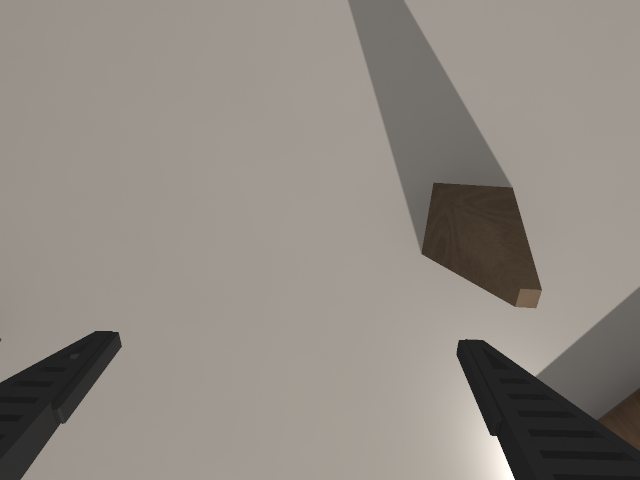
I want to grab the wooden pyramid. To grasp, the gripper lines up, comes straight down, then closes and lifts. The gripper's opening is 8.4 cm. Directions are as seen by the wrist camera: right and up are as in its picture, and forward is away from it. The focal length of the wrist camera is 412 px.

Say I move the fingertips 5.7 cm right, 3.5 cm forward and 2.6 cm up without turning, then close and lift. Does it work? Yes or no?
Yes

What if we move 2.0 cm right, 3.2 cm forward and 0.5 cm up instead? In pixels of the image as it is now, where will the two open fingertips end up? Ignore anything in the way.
(228, 300) and (485, 305)

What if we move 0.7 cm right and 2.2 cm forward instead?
(180, 321) and (456, 327)

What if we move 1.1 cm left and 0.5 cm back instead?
(66, 344) and (419, 352)

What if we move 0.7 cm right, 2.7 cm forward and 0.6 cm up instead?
(184, 298) and (450, 304)

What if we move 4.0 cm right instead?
(278, 338) and (617, 346)

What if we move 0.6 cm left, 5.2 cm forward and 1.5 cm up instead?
(171, 265) and (395, 269)

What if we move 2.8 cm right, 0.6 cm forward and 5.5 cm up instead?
(235, 127) and (554, 131)

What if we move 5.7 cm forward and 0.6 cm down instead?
(192, 318) and (407, 323)
